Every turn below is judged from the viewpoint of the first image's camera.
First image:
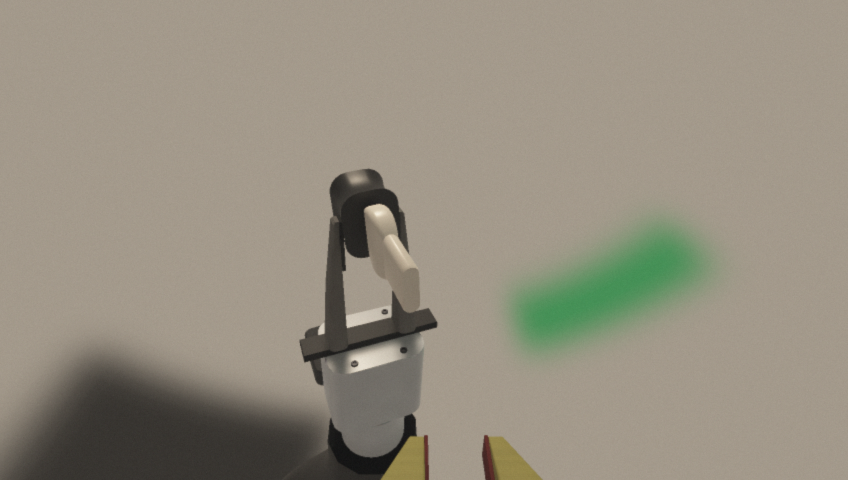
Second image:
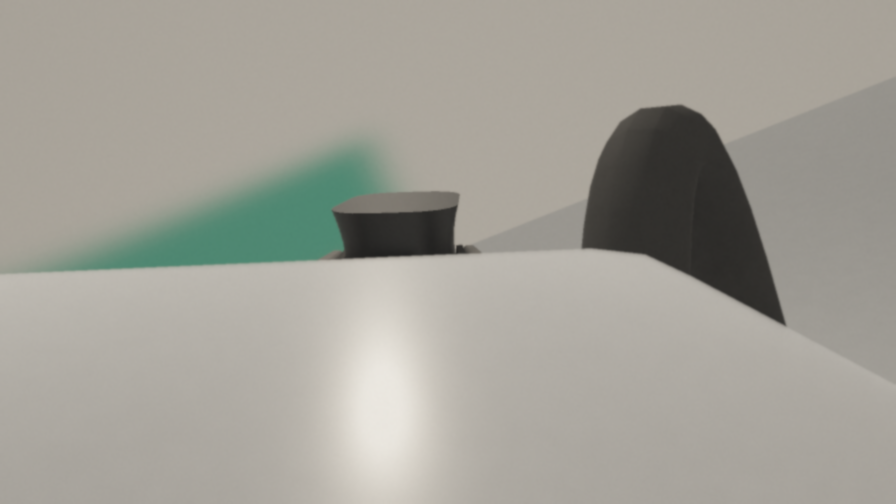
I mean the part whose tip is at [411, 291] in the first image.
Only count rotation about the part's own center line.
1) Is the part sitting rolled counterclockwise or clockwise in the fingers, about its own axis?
counterclockwise

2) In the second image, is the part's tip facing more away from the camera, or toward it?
away
